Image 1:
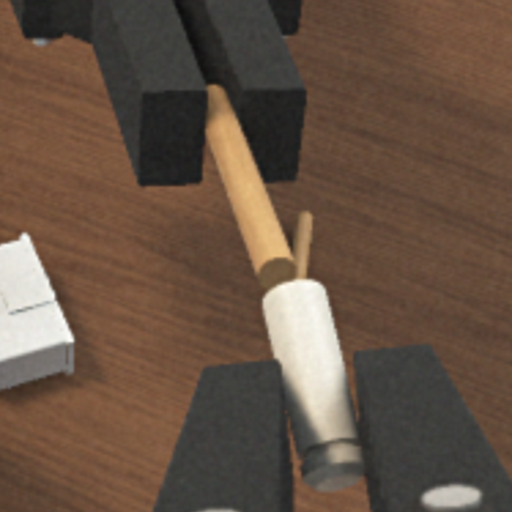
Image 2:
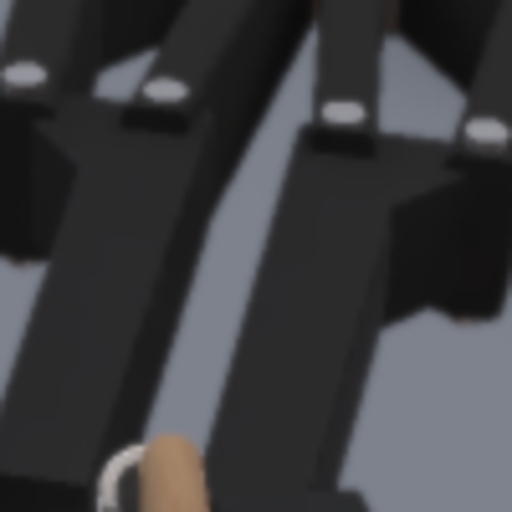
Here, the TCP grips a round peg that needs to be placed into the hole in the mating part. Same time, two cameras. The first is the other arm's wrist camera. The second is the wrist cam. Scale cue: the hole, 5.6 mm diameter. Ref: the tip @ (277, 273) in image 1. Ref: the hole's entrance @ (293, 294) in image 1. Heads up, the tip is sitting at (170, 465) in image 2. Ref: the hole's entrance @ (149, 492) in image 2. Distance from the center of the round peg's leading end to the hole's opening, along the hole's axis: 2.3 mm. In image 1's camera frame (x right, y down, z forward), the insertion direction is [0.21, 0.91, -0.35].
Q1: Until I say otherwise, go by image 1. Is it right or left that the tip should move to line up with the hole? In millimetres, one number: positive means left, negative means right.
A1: -1
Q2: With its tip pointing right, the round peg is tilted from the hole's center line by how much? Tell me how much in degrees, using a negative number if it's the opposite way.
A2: 5
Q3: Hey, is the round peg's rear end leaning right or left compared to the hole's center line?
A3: Left
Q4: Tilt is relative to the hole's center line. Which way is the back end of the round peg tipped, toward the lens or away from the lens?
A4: Away from the lens
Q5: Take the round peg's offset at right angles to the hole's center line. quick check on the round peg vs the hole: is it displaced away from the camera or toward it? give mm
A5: toward the camera, 2 mm
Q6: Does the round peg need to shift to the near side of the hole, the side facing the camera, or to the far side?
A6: far
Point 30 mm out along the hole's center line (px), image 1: (246, 100)
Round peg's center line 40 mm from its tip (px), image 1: (221, 125)
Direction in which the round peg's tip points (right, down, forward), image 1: [0.23, 0.62, -0.75]
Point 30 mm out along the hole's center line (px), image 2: (163, 385)
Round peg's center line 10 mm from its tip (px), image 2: (173, 495)
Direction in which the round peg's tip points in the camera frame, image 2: [-0.01, -0.28, 0.96]
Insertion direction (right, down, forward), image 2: [-0.03, 0.22, 0.98]
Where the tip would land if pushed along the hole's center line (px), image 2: (169, 472)
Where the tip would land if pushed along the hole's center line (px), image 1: (281, 290)
